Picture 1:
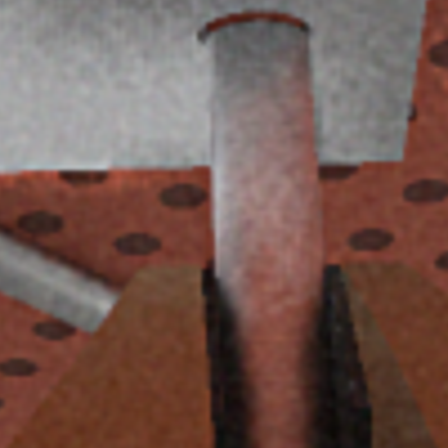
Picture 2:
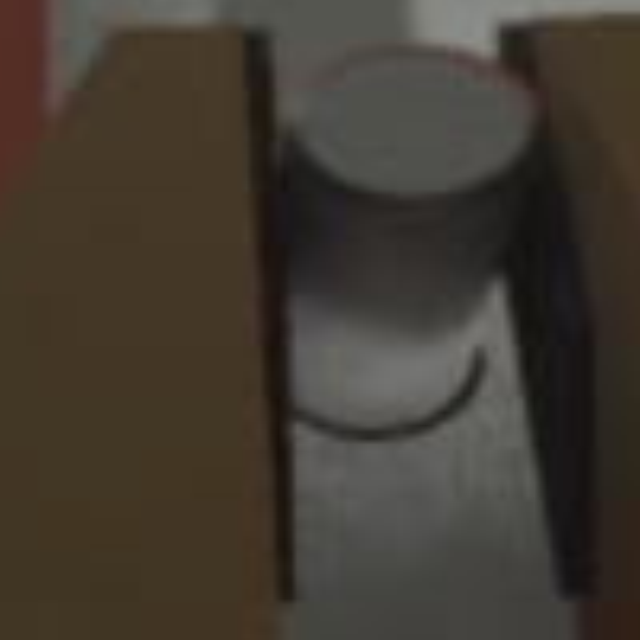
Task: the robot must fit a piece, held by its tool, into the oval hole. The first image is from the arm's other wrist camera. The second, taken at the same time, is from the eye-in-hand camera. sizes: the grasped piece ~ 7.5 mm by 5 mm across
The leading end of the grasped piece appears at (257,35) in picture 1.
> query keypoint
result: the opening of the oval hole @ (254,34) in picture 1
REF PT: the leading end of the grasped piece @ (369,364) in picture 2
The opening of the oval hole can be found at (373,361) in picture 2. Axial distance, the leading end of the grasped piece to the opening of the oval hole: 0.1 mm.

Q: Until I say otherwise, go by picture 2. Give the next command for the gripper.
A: It's lined up and straight, so slide it straight in.
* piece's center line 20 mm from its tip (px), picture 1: (270,274)
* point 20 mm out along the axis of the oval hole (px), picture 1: (268,273)
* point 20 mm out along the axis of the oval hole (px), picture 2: (392,260)
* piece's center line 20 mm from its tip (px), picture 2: (388,263)
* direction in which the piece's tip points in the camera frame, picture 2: [0.02, 0.39, 0.92]
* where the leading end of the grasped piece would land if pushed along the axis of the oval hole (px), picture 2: (369,365)
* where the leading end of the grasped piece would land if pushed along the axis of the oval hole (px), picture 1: (257,33)

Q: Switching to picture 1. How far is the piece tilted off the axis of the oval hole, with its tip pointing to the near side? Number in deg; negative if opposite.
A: 0.0
